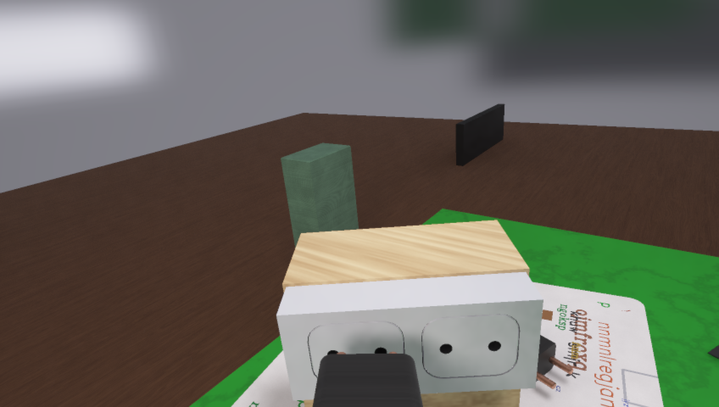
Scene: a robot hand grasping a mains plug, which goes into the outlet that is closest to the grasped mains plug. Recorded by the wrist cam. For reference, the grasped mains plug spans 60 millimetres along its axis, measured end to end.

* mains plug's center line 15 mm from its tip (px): [367, 382]
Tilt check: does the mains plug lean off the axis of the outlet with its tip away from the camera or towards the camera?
away
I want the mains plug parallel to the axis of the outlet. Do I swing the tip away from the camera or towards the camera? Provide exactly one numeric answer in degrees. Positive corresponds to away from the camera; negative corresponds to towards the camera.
-8
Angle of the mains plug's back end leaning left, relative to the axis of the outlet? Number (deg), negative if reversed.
-1
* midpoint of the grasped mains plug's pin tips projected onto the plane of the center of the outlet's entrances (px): [367, 339]
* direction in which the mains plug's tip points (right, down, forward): [-0.01, -0.25, 0.97]
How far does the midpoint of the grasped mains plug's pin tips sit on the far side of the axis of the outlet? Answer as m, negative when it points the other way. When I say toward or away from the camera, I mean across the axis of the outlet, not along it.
-0.0073
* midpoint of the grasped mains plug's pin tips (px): [367, 356]
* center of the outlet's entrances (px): [357, 353]
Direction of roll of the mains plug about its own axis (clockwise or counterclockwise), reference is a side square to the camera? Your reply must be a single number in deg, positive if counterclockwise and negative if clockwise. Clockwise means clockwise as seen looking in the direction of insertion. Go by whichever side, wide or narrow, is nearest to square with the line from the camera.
0
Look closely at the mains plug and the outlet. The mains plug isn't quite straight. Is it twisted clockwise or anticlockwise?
clockwise
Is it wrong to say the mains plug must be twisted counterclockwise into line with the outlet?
No
